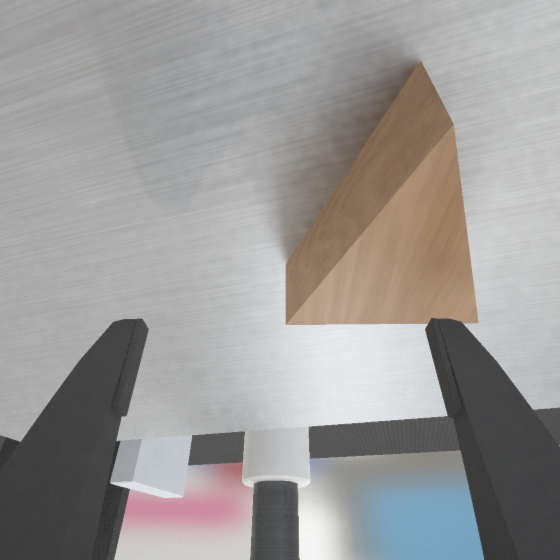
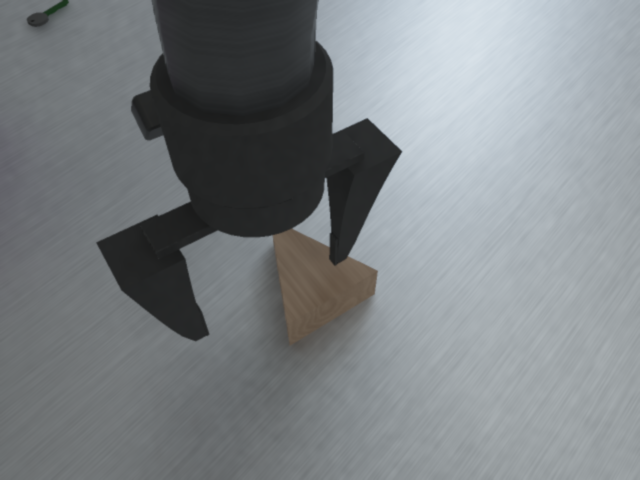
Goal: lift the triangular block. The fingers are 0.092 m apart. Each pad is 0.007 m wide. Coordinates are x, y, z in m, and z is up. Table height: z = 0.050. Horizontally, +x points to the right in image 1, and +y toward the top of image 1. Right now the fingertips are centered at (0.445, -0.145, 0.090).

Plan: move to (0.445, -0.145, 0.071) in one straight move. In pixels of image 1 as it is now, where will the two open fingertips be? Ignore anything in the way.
(158, 276) and (414, 275)

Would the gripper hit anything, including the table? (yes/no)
yes

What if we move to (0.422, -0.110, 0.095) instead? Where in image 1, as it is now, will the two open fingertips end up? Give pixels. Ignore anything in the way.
(8, 266) and (380, 265)

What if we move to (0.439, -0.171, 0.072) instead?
(160, 318) and (383, 318)

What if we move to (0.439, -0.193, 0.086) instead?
(167, 370) and (376, 370)

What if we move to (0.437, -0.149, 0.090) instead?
(125, 329) and (398, 329)

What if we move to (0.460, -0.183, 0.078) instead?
(213, 344) and (427, 344)

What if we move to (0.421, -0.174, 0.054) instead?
(130, 285) and (334, 285)
